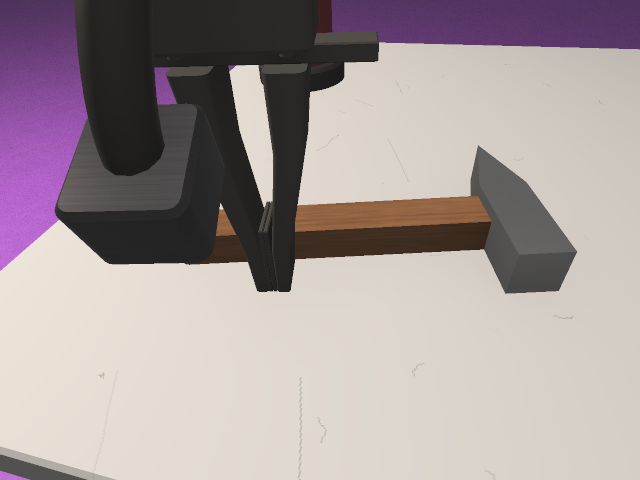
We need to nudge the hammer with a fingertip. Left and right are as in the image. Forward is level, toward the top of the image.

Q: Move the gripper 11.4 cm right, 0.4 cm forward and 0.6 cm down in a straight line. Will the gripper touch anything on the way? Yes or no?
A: Yes
